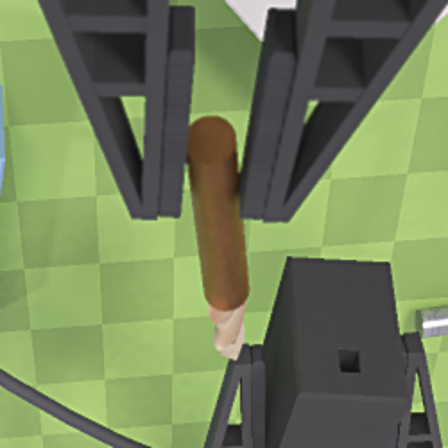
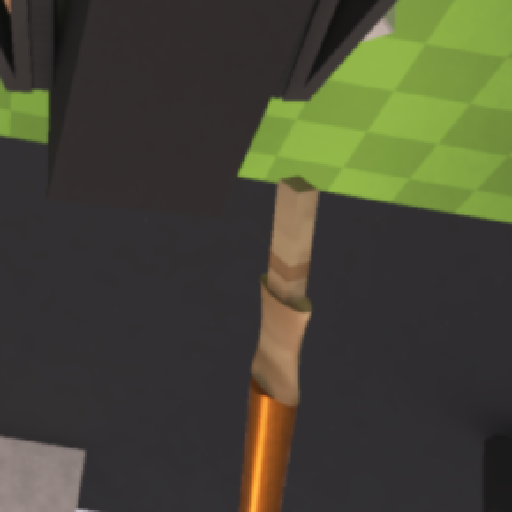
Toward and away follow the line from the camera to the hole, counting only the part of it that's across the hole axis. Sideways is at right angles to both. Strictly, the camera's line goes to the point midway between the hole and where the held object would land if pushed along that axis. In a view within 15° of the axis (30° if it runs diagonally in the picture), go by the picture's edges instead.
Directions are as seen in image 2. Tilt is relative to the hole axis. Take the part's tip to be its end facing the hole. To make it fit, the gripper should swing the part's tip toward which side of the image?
Right

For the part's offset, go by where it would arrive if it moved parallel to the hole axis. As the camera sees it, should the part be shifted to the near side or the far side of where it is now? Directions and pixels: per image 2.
the near side

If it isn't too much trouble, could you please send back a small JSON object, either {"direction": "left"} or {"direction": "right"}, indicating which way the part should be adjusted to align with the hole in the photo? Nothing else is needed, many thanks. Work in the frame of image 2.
{"direction": "left"}

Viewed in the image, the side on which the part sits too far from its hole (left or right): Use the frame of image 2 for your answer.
Right

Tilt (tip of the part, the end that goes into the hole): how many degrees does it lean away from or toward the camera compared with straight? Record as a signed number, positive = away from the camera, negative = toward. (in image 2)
16.8°

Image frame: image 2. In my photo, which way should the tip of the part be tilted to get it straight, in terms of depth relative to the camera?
Toward the camera
